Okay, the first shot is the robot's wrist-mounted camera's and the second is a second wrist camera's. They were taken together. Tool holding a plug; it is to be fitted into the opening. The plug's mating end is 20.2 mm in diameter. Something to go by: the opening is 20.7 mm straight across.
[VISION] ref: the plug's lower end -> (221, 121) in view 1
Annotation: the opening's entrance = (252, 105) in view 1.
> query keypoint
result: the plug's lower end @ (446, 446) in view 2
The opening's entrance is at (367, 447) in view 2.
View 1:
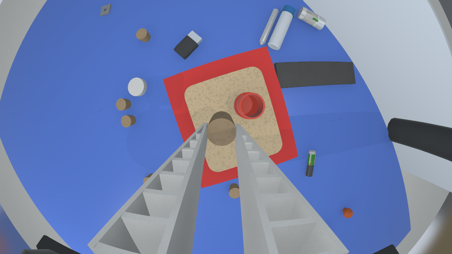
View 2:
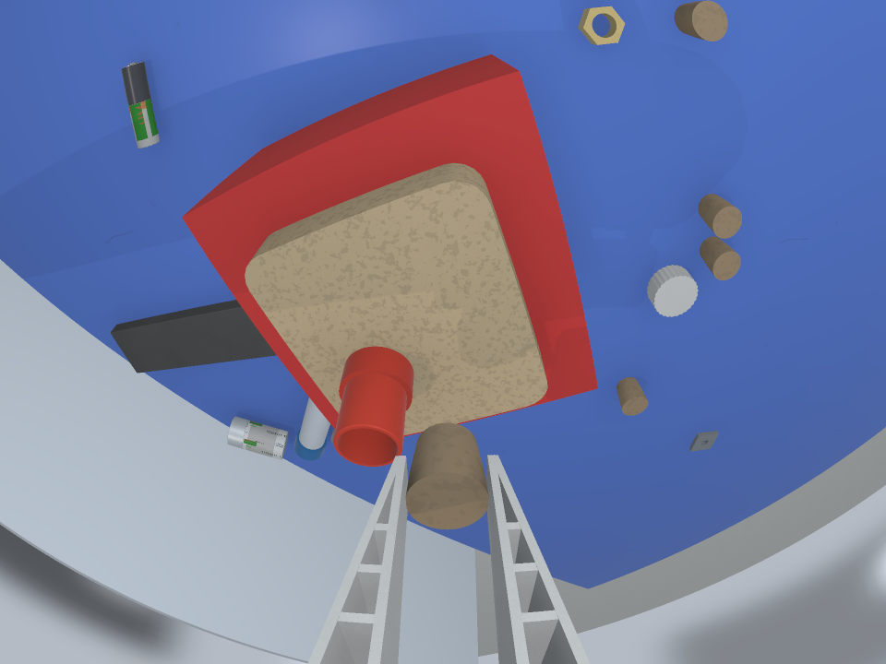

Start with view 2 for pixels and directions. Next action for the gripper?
Swing the plug's back end 14° farther from the camera, pivoting on its leading end. Shift the plug 0.0248 m left and 0.0168 m farther from the camera. Then push it straight in.
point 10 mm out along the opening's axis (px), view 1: (254, 106)
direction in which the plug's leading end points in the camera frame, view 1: [0.00, -0.37, 0.93]
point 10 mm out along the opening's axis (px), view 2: (364, 472)
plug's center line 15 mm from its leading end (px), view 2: (447, 481)
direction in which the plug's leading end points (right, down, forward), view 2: [0.00, -0.42, 0.91]
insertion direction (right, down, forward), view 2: [0.01, -0.62, 0.78]
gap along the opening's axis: 0.0096 m
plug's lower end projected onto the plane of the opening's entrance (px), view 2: (446, 422)
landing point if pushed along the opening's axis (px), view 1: (221, 120)
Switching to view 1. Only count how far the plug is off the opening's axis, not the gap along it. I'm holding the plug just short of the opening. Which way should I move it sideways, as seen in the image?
Right.
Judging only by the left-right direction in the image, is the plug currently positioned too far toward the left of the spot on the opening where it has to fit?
Yes
